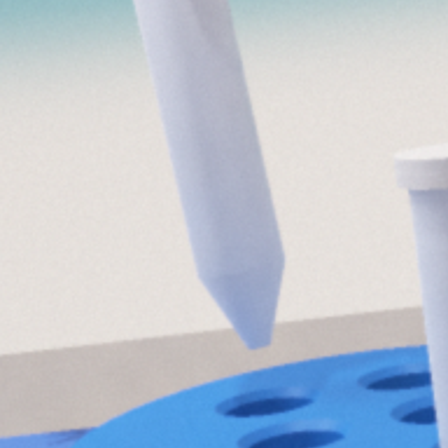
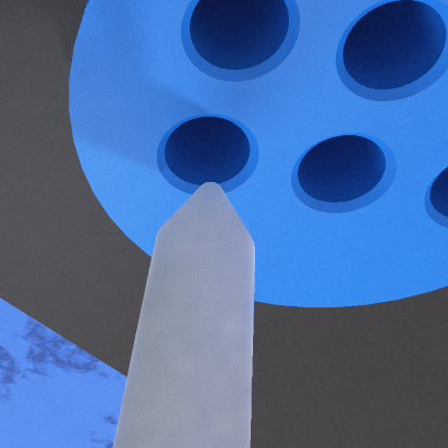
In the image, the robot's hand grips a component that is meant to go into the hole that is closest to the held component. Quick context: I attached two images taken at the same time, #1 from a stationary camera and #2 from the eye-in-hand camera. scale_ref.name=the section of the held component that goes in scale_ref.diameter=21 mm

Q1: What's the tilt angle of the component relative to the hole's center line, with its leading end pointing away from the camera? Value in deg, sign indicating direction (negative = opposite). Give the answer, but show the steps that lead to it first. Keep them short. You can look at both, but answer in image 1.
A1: If it were straight, the component would be seen about 78° from end-on
It's seen about 85° from end-on
Its rear end leans 85 - 78 = 7° farther from the camera, so its leading end points closer to the camera
=> -7
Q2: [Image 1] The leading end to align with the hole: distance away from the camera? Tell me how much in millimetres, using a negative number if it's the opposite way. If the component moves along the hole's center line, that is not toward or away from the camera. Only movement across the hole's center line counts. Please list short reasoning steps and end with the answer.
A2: Image 1: leading end at [259, 347], hole at [268, 401]
Image 2: leading end at [211, 190], hole at [207, 156]
Let g be the gap along the axis, d the offset away from image 1's camera, and s the offset to the right in image 1
s ≈ 0.0 mm
In image 1 it looks 12.9 mm out along the axis: 0.97 g + 0.24 d = 12.9
In image 2 it looks 0.1 mm across the axis (right is positive): -0.92 d + 0.4 s = 0.1
Solving: g = 13.3 mm, d = -0.1 mm
=> 0.1
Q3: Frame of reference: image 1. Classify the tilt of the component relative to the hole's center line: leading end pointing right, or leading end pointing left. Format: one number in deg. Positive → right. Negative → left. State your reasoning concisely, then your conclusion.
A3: Leading end at [259, 347]
50 mm back along its center line: [211, 135]
If it were straight, that would be at [227, 133]
The difference has a component of 15.4 px left
At about 4.39 px/mm, that's 15.4 / 4.39 = 3.5 mm
Its rear end leans asin(3.5 / 50) = 4° that way, so its leading end points right
=> 4
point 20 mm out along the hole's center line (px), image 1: [255, 319]
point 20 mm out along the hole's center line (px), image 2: [212, 208]
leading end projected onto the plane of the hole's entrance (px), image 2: [207, 157]
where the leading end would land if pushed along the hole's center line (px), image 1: [268, 401]
